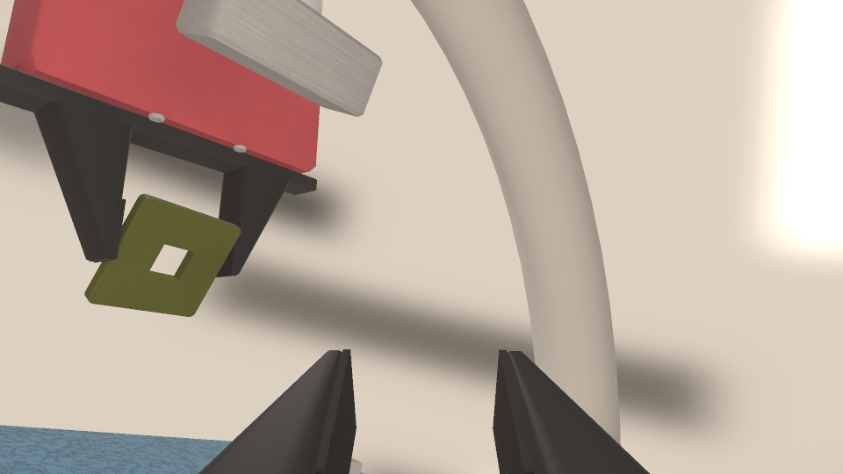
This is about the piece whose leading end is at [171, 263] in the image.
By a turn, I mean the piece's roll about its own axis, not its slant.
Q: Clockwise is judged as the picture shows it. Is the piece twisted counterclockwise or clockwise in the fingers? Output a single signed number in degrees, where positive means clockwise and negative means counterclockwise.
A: 6
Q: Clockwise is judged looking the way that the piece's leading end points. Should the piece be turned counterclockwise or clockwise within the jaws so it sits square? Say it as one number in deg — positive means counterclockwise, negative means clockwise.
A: -6
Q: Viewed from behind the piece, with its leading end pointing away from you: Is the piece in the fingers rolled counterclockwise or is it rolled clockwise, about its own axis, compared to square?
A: Counterclockwise
